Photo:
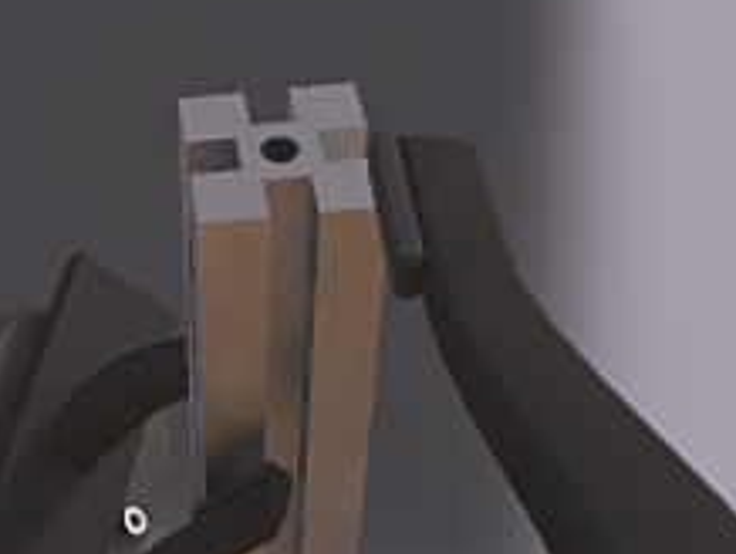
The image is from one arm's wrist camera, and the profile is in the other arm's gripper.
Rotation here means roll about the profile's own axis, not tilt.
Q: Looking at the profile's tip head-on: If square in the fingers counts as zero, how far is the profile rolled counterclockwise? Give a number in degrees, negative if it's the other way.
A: 18.4

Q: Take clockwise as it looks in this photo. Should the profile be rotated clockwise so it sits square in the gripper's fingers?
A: yes
